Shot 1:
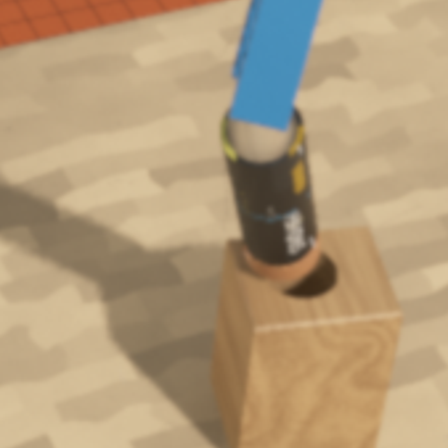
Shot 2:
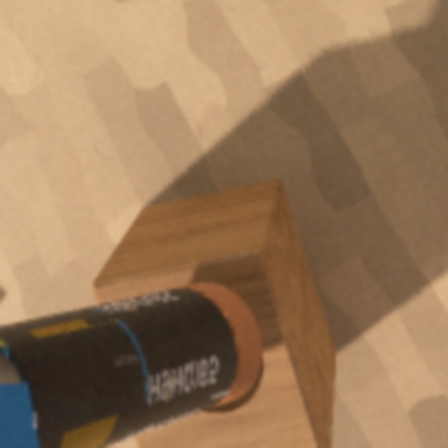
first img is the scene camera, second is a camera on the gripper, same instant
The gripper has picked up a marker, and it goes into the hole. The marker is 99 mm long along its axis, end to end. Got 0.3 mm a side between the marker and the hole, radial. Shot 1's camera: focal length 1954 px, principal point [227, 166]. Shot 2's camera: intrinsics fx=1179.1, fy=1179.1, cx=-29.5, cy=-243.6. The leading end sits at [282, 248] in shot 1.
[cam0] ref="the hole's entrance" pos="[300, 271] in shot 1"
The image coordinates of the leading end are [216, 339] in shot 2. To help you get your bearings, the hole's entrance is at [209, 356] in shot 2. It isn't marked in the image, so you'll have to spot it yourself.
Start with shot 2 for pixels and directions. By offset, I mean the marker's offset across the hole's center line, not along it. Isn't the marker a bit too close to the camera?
Yes
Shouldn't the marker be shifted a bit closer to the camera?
No
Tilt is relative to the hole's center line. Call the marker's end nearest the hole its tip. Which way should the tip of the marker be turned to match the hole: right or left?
Left
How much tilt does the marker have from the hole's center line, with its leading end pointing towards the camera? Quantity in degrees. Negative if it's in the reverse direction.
-1
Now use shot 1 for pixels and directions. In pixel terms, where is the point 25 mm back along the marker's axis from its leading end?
[275, 206]
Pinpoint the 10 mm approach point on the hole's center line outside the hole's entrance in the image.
[304, 243]
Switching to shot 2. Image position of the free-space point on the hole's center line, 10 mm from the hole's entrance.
[201, 379]
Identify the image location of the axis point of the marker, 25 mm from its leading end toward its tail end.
[139, 361]
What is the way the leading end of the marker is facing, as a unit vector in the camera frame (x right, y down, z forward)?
[0.64, 0.22, 0.73]
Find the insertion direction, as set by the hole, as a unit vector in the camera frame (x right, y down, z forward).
[0.32, 0.09, 0.94]
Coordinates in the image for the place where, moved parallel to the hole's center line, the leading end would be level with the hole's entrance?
[219, 328]
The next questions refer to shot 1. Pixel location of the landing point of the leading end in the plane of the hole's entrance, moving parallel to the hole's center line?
[280, 263]
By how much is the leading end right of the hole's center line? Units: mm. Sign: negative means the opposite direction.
-5
